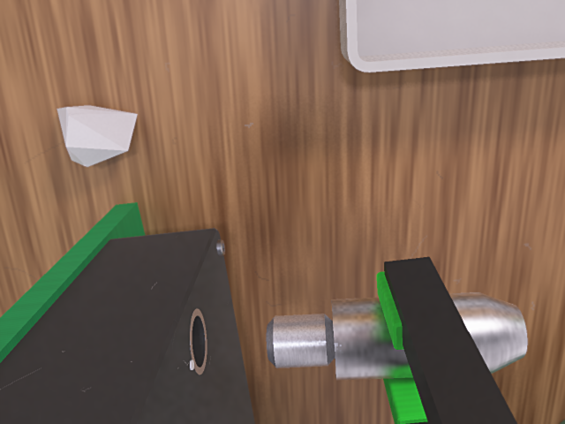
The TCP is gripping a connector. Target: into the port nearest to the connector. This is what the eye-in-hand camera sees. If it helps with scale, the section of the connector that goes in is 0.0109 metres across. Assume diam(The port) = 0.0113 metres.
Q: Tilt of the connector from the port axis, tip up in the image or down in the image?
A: Up
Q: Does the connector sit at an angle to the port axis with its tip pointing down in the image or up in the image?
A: Up
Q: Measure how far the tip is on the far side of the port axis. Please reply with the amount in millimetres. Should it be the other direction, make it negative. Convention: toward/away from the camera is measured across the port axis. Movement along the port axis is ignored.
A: -2.3
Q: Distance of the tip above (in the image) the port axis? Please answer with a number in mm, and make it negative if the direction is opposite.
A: -1.5
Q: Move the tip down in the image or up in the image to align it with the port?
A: Up
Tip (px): (268, 342)
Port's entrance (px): (198, 341)
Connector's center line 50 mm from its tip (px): (507, 331)
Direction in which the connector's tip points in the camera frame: [-1.00, 0.06, 0.07]
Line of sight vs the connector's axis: 83°
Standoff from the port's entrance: 15.9 mm
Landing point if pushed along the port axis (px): (196, 348)
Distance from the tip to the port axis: 2.8 mm
